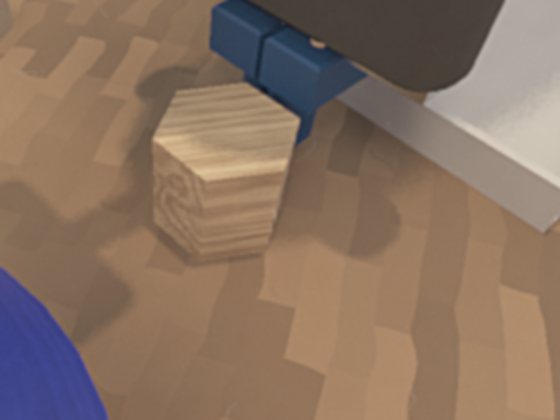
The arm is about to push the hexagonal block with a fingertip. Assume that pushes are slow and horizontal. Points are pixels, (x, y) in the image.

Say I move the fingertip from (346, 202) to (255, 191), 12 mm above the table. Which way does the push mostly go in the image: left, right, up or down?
left

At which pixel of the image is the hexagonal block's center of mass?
(222, 172)

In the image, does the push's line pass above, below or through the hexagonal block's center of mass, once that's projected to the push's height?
Through it

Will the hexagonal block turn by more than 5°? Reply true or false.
false
